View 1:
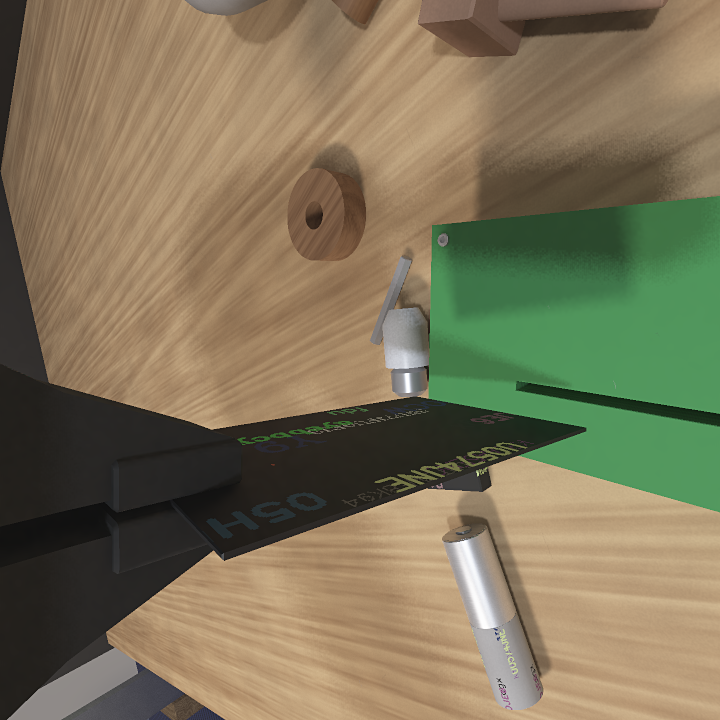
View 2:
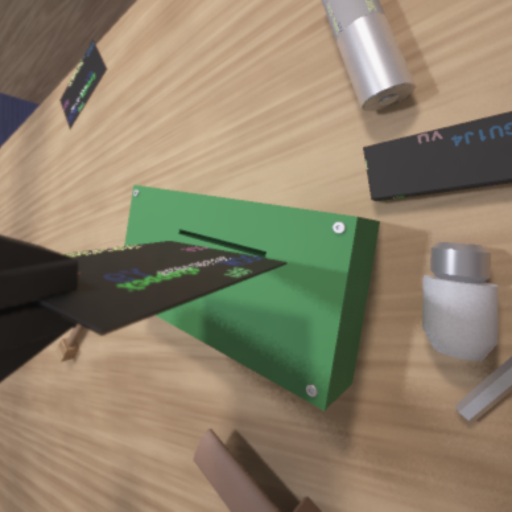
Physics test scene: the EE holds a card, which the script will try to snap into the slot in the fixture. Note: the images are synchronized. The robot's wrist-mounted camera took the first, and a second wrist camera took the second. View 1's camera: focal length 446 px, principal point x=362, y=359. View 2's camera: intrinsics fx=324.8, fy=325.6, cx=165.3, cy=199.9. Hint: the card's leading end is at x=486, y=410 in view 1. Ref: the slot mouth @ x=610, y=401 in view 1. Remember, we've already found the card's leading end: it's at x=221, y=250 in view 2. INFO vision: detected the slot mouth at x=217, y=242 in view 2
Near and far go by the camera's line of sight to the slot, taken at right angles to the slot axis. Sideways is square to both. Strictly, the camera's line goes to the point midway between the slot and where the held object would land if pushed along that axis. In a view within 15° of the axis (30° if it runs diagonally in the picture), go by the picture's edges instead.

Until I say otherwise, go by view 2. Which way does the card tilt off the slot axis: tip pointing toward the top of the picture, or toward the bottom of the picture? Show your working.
Tip at x=221, y=250
50 mm back along its center line: x=137, y=267
If it were straight, that would be at x=125, y=253
The difference has a component of 14.2 px toward the bottom of the picture
At about 3.39 px/mm, that's 14.2 / 3.39 = 4.2 mm
Its tail end leans asin(4.2 / 50) = 5° that way, so its tip points toward the top of the picture
=> Up
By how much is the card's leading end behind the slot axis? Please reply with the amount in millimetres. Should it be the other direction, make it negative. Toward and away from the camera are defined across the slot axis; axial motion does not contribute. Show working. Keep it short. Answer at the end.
View 2: tip at x=221, y=250, slot at x=217, y=242
View 1: tip at x=486, y=410, slot at x=610, y=401
Let g be the gap along the axis, d the offset away from view 2's camera, and s the offset downward in view 2
s ≈ 4.1 mm
In view 2 it looks -1.7 mm out along the axis: 0.59 g + 0.81 d - 0.02 s = -1.7
In view 1 it looks 25.6 mm out along the axis: 0.34 g - 0.79 d - 0.51 s = 25.6
Solving: g = 28.5 mm, d = -22.8 mm
=> -22.8
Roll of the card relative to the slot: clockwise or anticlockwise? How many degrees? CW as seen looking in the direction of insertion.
Anticlockwise, 4 deg
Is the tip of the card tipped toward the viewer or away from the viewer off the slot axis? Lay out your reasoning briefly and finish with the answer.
Tip at x=221, y=250
50 mm back along its center line: x=137, y=267
If it were straight, that would be at x=125, y=253
The difference has a component of 10.6 px toward the viewer
At about 2.1 px/mm, that's 10.6 / 2.1 = 5.0 mm
Its tail end leans asin(5.0 / 50) = 6° that way, so its tip points away from the viewer
=> Away
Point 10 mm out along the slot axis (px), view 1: x=598, y=409
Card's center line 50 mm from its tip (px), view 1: x=341, y=443
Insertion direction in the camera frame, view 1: [0.70, -0.14, 0.71]
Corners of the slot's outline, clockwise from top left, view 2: x=179, y=229, x=266, y=251, x=265, y=258, x=178, y=234
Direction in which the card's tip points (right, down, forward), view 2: [0.63, 0.02, 0.78]
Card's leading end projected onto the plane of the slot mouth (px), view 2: x=256, y=250
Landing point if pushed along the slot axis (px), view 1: x=530, y=391
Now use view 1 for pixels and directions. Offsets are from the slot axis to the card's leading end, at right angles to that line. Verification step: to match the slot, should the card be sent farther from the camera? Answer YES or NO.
NO
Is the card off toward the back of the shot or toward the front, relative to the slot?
Toward the back
